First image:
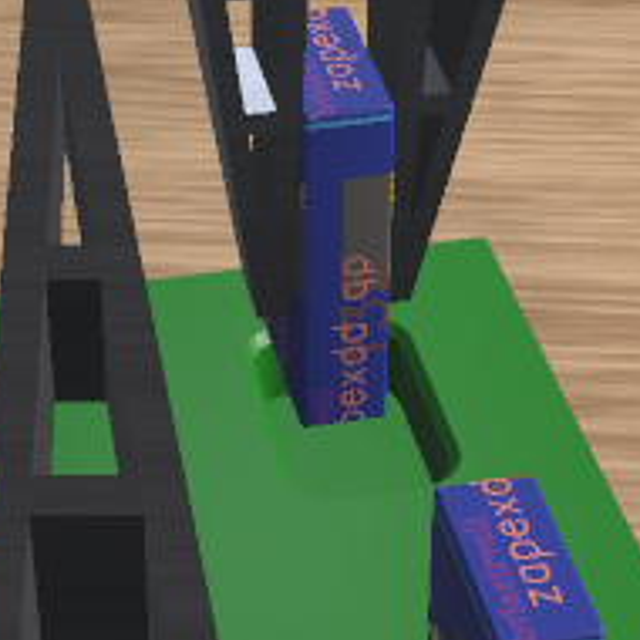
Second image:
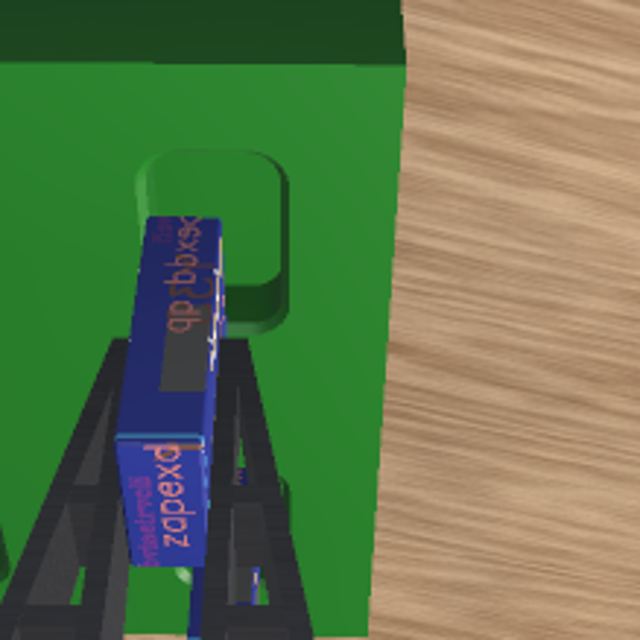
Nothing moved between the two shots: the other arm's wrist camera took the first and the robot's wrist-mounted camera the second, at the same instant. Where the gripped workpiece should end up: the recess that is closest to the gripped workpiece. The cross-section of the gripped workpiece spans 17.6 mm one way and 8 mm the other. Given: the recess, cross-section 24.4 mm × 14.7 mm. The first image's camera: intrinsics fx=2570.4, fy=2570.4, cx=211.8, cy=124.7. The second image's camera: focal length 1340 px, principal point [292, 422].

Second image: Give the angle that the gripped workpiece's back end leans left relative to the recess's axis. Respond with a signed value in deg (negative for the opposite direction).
-0.1
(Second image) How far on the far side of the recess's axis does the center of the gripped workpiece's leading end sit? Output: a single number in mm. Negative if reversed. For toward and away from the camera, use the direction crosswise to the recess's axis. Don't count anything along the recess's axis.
0.6
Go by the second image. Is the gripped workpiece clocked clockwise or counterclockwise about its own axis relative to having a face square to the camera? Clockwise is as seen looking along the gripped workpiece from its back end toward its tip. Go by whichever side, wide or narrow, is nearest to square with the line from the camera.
counterclockwise
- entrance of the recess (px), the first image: [349, 403]
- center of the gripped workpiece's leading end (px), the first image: [322, 365]
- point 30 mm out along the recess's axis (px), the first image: [353, 137]
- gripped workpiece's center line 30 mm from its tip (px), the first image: [325, 92]
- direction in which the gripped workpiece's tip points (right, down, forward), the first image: [0.01, 0.84, 0.54]
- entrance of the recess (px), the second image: [215, 248]
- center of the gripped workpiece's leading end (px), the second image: [188, 279]
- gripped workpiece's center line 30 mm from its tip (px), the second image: [167, 482]
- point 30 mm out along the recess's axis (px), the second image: [199, 440]
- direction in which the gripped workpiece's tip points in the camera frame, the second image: [0.01, -0.71, 0.70]
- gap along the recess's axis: 5.2 mm
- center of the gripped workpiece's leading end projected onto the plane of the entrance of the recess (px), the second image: [191, 250]
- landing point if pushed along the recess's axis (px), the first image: [321, 409]
